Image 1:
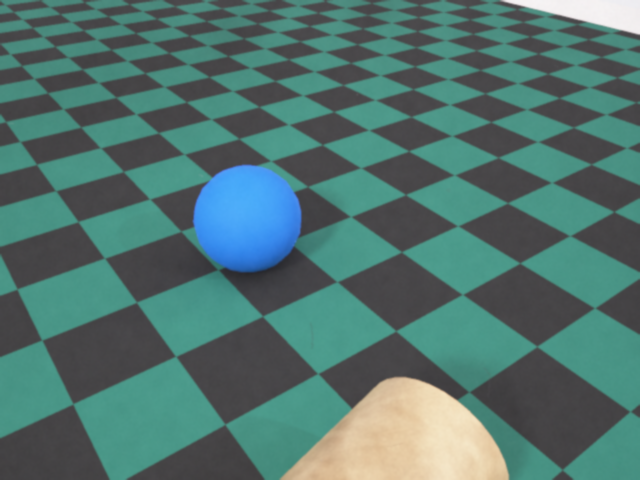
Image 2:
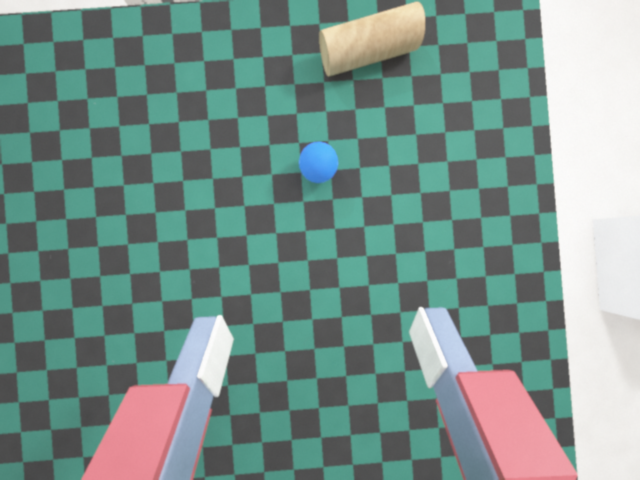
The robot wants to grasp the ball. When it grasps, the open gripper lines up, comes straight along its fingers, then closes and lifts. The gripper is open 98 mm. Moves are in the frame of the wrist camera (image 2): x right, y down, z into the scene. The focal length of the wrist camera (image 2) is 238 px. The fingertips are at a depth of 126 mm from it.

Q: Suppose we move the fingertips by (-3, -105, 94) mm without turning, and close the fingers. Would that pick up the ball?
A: No.

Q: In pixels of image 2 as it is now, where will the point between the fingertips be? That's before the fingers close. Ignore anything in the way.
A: (317, 174)

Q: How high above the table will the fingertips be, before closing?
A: 25 mm
